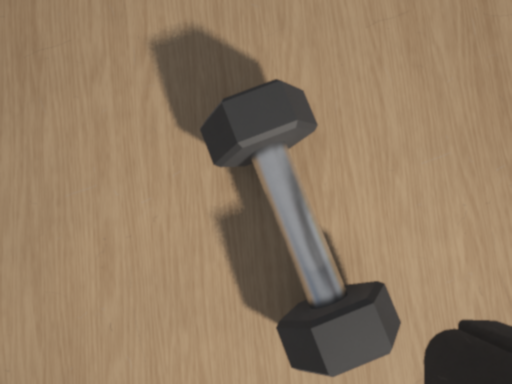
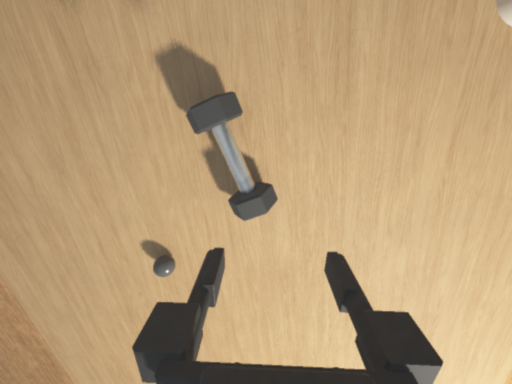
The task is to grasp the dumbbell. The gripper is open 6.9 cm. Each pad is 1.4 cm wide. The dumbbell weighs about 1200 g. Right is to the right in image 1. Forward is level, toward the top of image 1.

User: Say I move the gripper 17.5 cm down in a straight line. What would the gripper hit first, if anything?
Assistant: The dumbbell
